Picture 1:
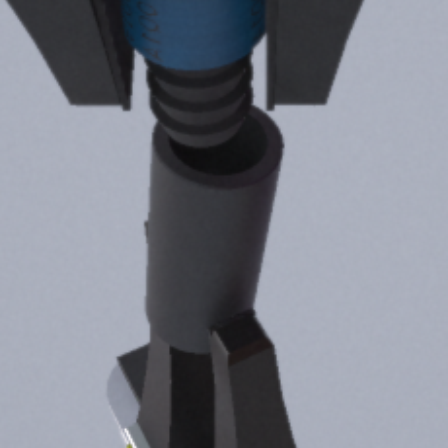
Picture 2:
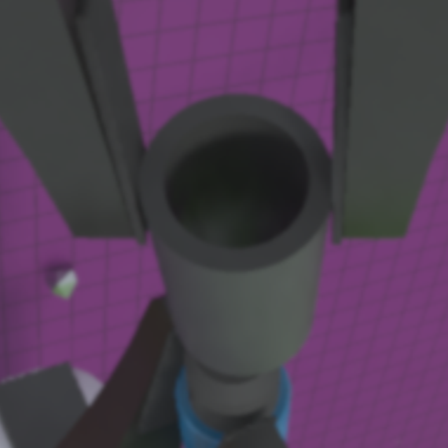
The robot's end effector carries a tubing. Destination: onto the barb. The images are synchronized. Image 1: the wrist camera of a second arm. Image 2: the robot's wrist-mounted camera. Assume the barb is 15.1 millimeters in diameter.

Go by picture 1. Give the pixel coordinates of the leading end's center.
[218, 138]

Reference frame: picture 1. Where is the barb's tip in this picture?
[202, 116]

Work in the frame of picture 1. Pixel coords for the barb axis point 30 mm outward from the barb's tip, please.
[210, 233]

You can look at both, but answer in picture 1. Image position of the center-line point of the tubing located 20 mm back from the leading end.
[208, 220]

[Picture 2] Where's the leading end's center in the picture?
[243, 306]

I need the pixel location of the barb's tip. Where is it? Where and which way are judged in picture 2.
[232, 347]

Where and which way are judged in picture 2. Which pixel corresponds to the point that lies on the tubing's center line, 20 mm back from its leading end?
[241, 261]

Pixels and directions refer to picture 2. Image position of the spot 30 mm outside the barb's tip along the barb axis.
[231, 256]

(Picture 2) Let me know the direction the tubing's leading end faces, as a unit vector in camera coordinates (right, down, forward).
[-0.04, 0.32, 0.95]

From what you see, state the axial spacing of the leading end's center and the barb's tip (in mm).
8.3

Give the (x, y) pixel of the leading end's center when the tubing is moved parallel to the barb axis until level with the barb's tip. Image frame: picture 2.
[243, 329]

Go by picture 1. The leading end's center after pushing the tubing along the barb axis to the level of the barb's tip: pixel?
[216, 102]

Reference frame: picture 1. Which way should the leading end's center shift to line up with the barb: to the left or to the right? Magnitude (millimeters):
2.2 mm left

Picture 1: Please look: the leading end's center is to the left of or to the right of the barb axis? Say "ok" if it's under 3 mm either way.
ok

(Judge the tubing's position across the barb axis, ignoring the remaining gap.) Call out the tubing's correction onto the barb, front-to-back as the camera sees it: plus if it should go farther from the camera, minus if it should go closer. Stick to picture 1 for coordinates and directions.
-2.6 mm

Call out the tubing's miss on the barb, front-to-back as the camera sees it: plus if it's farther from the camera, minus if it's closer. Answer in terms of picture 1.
+2.6 mm

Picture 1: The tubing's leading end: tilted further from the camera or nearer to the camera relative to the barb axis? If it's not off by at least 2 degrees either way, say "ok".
further

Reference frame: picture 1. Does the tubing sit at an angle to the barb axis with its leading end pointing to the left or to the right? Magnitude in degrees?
6.8 degrees right

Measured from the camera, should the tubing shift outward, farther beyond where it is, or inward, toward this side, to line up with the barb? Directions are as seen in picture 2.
Inward

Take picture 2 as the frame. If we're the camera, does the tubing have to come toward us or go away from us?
toward us

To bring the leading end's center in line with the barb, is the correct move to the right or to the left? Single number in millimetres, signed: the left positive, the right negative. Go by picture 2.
1.7
